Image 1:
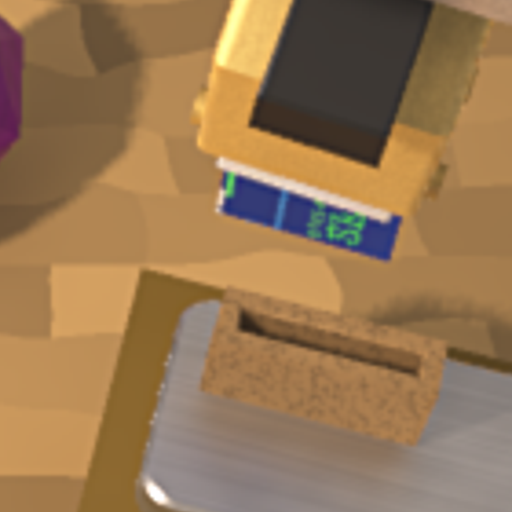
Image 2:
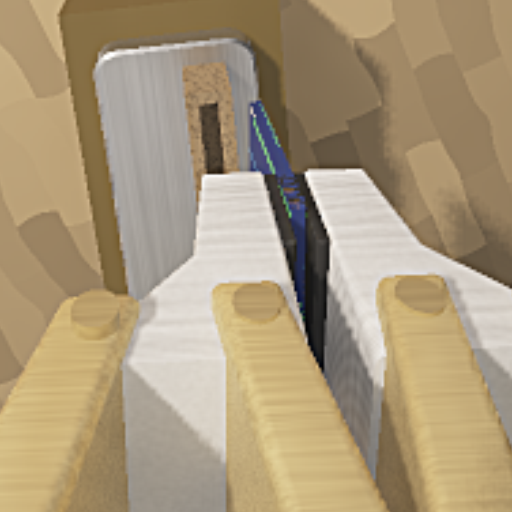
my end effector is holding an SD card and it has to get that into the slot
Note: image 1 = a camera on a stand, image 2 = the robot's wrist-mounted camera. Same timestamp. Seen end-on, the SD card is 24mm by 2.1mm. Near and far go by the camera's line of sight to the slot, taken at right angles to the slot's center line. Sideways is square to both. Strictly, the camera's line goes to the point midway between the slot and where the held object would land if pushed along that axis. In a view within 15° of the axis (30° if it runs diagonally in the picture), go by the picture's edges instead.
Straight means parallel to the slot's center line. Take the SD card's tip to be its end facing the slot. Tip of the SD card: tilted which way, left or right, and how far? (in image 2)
2° to the left

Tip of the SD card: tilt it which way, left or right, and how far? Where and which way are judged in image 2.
2° to the right

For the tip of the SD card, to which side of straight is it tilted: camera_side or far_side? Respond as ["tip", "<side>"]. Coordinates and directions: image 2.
["tip", "far_side"]

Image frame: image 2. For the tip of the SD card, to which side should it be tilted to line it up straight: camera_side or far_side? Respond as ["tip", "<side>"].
["tip", "camera_side"]

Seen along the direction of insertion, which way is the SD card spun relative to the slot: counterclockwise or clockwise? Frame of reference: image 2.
It's spun clockwise.

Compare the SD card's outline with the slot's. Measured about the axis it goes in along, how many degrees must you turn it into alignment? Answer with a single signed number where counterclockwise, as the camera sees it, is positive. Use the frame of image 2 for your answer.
+5 degrees

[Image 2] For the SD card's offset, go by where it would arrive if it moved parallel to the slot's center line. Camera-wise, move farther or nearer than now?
Farther

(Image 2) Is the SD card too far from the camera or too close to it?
Too close to the camera, by 7.2 mm.

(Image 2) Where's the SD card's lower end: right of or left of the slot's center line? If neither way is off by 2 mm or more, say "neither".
Right

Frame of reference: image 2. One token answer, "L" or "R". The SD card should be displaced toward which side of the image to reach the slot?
L
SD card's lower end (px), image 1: (303, 232)
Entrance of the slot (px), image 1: (331, 341)
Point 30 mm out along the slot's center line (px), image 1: (378, 220)
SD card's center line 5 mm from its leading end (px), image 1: (308, 210)
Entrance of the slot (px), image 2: (215, 162)
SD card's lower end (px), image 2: (254, 164)
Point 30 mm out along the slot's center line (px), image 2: (231, 269)
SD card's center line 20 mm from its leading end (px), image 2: (277, 233)
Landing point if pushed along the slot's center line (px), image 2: (243, 124)
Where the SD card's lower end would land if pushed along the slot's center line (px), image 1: (284, 289)
